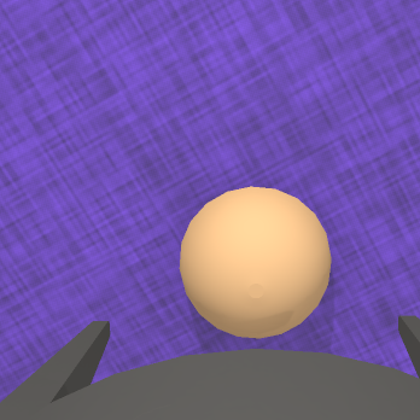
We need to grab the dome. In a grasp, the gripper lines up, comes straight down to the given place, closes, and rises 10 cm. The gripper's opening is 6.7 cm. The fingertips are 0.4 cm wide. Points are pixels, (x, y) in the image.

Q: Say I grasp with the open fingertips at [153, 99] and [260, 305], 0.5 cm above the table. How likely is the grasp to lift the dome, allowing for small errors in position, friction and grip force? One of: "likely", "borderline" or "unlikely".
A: unlikely
